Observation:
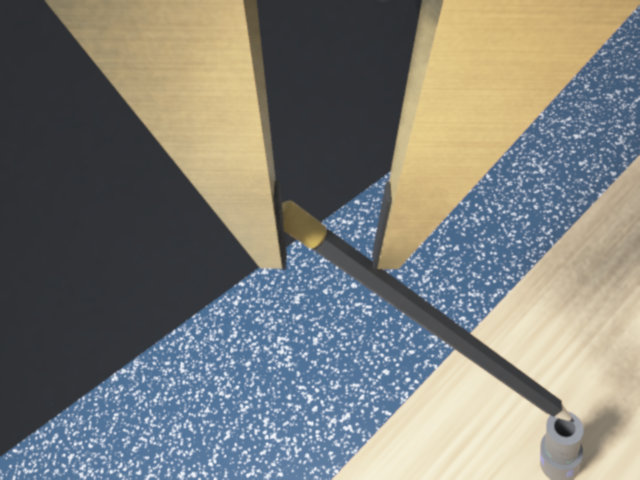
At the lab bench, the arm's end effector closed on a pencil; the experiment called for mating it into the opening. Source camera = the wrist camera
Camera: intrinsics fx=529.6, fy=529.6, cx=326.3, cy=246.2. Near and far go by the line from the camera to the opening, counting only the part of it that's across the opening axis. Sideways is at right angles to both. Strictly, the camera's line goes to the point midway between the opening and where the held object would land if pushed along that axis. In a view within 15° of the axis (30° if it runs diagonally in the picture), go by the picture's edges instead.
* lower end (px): (573, 421)
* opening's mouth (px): (564, 427)
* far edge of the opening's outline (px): (566, 417)
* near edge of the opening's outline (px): (563, 436)
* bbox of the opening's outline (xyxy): [553, 417, 575, 437]
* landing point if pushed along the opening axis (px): (569, 442)
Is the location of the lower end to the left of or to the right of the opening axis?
right
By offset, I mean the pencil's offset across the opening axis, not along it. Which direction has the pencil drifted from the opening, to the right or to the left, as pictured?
It has drifted to the right.
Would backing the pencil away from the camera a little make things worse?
No
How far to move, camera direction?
5.5 mm away from the camera.
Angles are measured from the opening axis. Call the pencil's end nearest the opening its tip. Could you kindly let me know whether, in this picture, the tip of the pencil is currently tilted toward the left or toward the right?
The tip is tilted toward the right.
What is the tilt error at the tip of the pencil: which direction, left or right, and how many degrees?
Right, 33°
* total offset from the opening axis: 6.1 mm
